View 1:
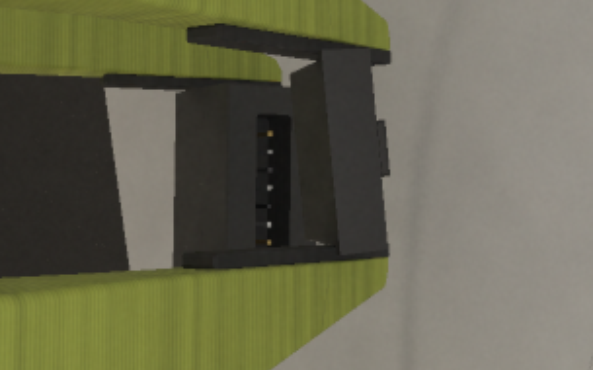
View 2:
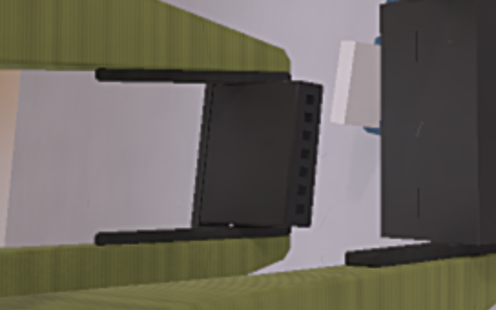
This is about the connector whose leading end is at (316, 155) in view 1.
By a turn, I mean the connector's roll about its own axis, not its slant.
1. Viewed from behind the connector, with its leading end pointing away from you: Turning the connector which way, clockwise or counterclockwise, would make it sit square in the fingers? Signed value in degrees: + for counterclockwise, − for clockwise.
-6
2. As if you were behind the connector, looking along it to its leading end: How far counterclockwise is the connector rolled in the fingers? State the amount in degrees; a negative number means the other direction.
6
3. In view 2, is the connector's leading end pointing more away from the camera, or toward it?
Toward
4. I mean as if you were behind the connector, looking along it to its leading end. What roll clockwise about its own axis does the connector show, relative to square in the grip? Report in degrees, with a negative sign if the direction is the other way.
-6
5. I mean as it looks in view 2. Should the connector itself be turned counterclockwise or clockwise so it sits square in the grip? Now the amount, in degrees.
6 deg counterclockwise
